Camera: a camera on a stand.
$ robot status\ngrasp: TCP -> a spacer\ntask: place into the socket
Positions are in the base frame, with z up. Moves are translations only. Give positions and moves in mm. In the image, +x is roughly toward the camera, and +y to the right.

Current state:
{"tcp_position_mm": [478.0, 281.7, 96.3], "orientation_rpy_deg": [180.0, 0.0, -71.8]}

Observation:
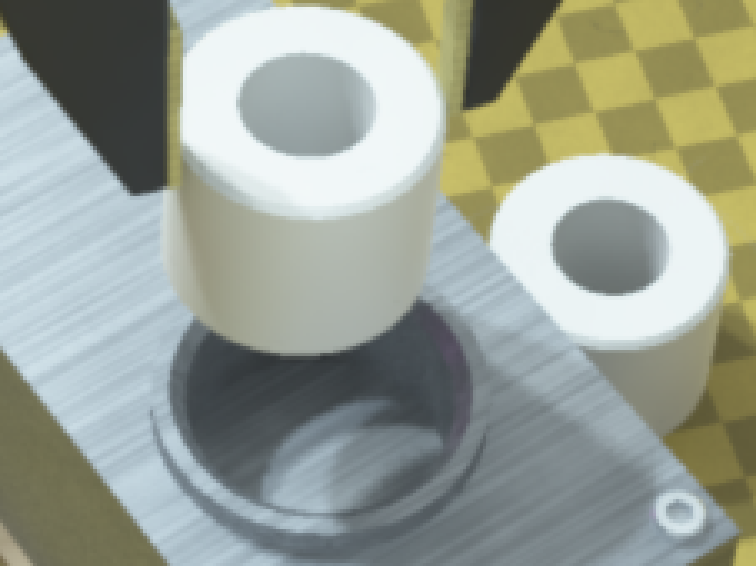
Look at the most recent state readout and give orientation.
[180.0, 0.0, -71.8]
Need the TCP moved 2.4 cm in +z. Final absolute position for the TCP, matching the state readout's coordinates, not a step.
[478.0, 281.7, 120.3]
